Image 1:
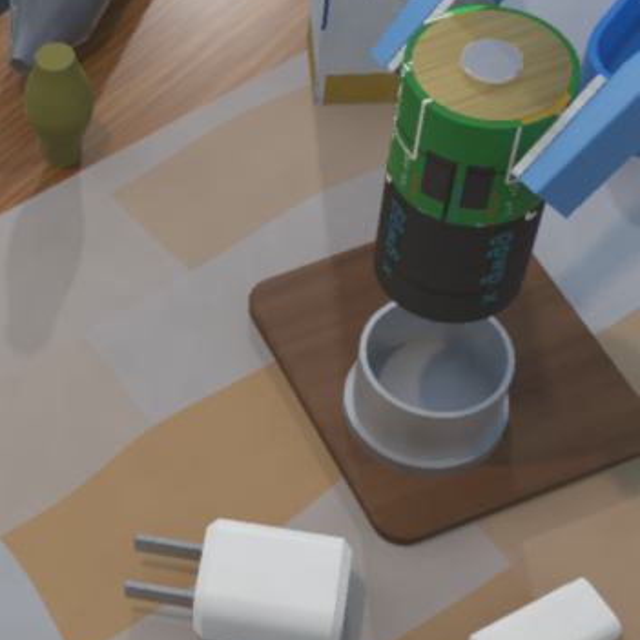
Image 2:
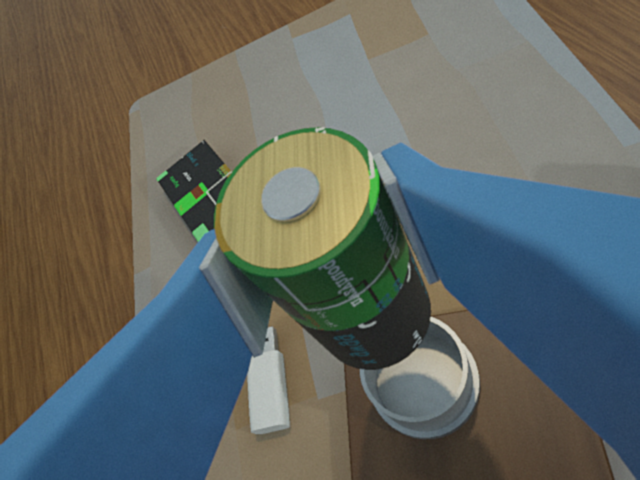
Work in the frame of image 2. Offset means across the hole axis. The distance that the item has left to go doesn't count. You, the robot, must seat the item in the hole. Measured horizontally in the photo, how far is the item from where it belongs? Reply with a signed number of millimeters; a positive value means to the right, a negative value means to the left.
-2.8 mm
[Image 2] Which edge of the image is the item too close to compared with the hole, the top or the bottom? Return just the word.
top
